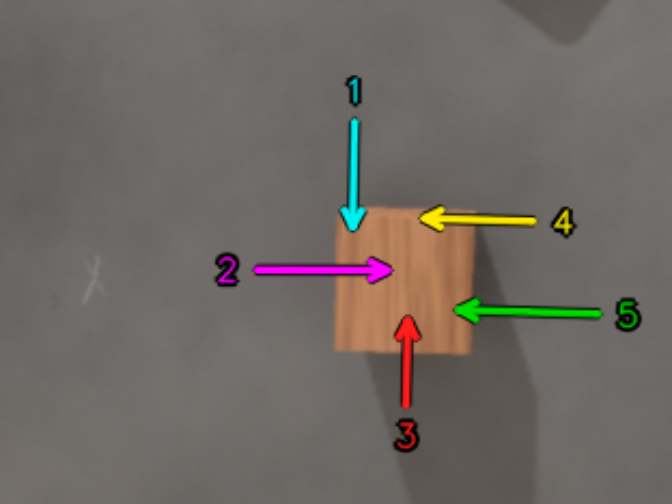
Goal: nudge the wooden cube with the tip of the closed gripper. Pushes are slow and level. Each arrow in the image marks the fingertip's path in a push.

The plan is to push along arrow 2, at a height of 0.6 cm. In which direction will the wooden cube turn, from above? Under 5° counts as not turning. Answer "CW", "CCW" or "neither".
neither
